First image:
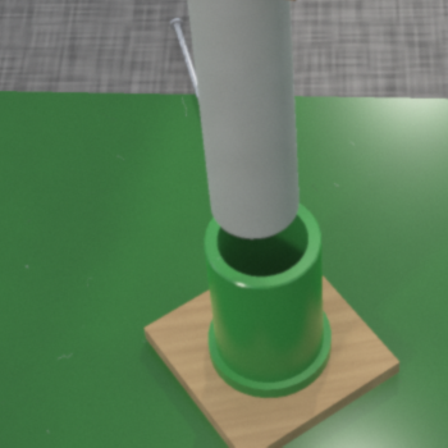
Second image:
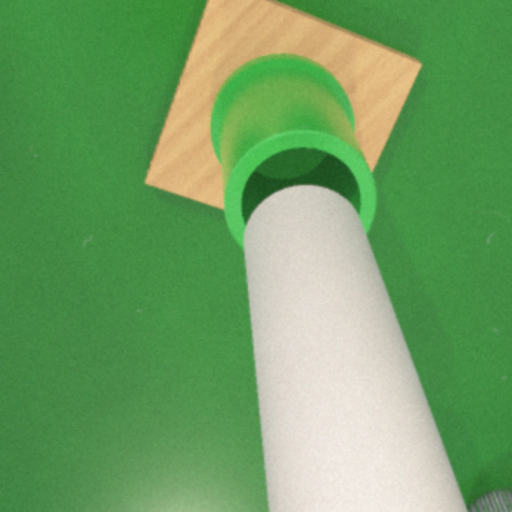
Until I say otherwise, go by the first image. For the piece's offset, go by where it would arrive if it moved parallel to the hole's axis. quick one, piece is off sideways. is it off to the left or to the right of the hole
to the left
